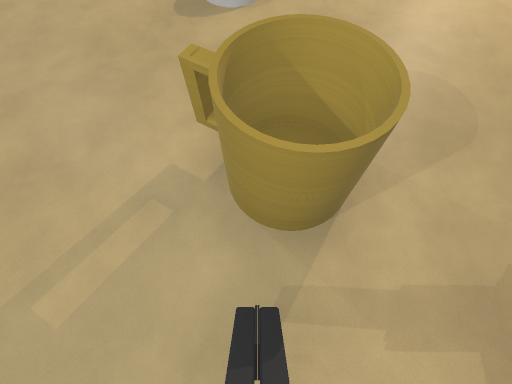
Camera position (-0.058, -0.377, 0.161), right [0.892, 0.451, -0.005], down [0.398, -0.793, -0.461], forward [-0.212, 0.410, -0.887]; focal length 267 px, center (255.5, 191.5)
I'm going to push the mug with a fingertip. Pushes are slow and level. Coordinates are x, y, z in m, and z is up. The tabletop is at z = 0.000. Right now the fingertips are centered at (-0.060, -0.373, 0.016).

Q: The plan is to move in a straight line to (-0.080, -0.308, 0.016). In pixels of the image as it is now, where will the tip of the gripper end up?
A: (276, 198)

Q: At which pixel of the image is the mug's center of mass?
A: (285, 138)

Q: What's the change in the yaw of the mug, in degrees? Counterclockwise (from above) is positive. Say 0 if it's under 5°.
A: 0

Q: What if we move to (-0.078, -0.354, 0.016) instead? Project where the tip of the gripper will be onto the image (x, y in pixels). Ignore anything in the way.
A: (243, 269)
